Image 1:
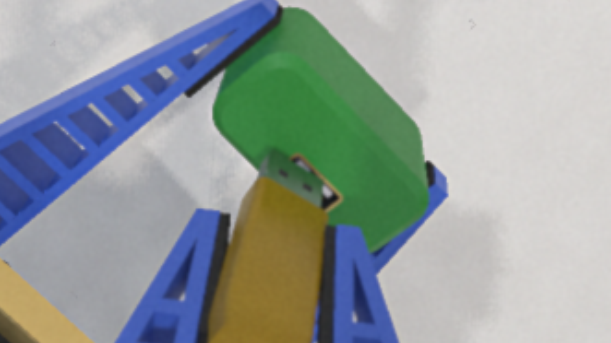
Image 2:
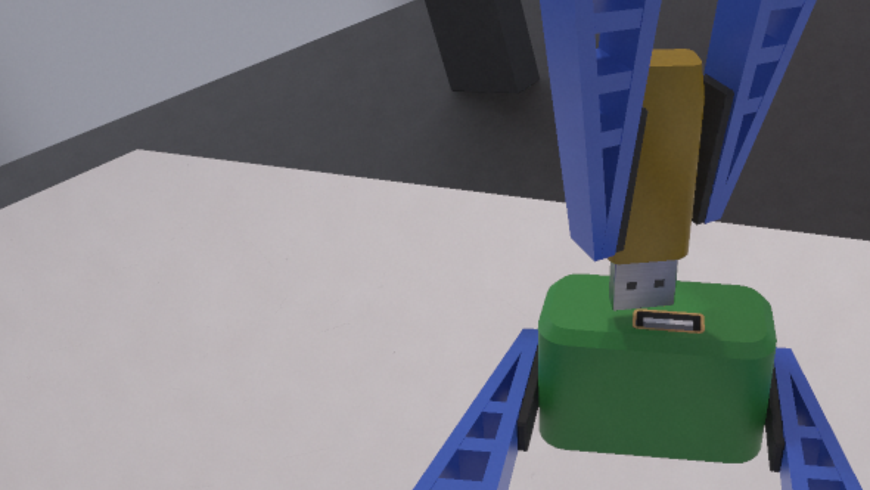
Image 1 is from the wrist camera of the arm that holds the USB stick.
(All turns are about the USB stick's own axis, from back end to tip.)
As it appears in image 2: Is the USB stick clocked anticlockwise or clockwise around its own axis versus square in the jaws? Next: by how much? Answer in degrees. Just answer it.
clockwise, 26°
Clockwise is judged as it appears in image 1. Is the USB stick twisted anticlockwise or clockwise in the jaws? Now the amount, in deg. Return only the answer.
clockwise, 26°
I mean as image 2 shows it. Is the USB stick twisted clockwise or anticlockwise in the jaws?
clockwise
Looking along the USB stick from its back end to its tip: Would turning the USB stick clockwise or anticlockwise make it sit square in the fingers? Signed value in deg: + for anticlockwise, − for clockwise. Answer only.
26
